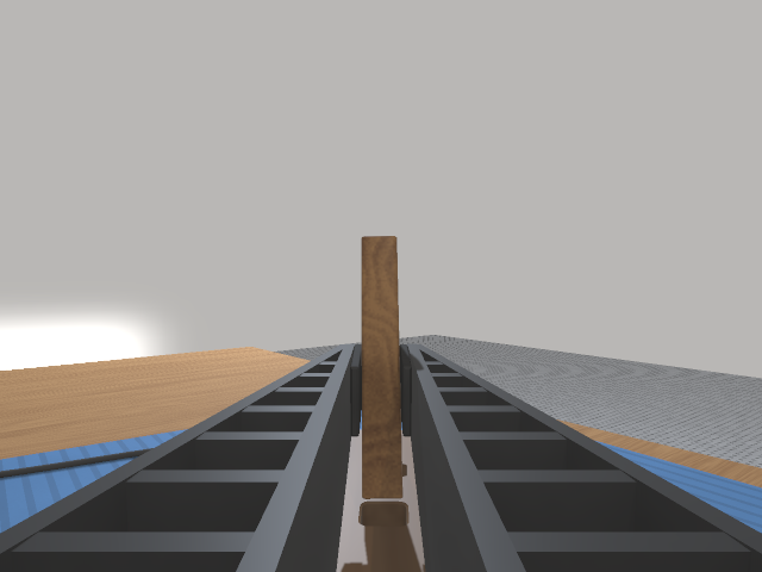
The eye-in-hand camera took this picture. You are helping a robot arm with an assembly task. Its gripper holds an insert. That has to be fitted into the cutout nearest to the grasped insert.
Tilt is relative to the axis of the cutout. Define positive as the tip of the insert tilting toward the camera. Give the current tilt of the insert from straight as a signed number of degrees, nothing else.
23
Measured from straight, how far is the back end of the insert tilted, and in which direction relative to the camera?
23°, away from the camera
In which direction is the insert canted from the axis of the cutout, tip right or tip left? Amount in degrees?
right, 1°
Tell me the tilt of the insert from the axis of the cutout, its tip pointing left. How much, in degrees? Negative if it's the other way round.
-1
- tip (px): (382, 497)
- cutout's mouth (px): (383, 513)
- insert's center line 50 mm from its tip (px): (379, 268)
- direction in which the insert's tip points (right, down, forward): [0.01, 0.96, -0.29]
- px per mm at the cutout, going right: 4.8
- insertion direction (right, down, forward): [0.00, 0.99, 0.11]
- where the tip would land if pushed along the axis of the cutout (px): (382, 512)
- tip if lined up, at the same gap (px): (383, 498)
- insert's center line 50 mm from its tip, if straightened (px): (382, 256)
